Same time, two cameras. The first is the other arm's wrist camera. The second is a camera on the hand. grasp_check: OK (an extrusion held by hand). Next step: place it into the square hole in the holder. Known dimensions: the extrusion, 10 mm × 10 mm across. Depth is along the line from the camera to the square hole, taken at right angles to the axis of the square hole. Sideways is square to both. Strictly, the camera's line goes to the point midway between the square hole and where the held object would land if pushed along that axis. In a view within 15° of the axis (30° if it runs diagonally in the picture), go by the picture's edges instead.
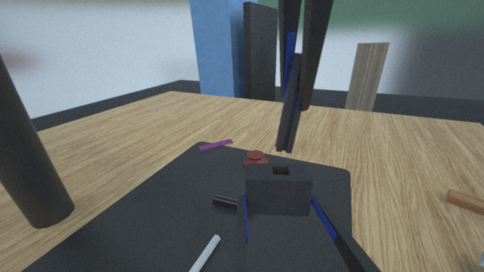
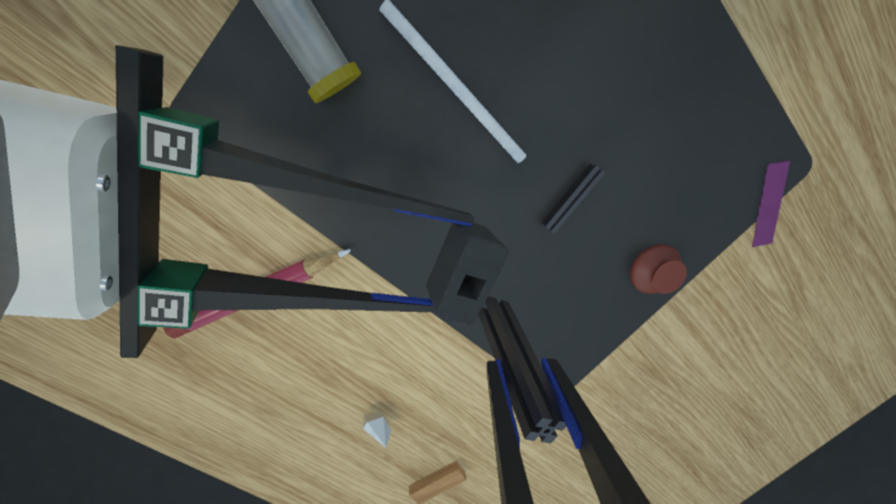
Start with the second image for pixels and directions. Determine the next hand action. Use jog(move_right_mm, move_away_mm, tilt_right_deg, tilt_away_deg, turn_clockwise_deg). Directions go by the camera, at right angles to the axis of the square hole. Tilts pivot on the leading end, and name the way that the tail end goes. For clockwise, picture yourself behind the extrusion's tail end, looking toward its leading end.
jog(-3.4, -7.0, 6, -4, -1)
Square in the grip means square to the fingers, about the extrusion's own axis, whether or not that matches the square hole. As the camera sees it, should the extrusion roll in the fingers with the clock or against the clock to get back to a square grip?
against the clock
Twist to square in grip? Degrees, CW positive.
-27°
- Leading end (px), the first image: [283, 149]
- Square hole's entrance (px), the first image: [280, 170]
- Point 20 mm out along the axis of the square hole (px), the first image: [282, 141]
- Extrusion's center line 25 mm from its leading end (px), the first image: [290, 112]
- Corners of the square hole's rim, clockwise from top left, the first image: [272, 166], [288, 166], [290, 175], [273, 174]
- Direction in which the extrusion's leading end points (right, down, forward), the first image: [-0.11, 0.92, 0.38]
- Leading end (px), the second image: [493, 307]
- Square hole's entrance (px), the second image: [471, 287]
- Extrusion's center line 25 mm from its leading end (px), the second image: [511, 349]
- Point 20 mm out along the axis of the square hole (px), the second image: [485, 311]
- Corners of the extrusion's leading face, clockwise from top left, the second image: [488, 295], [508, 301], [497, 319], [477, 313]
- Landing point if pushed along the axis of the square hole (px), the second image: [484, 294]
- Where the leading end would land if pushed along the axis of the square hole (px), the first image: [282, 164]
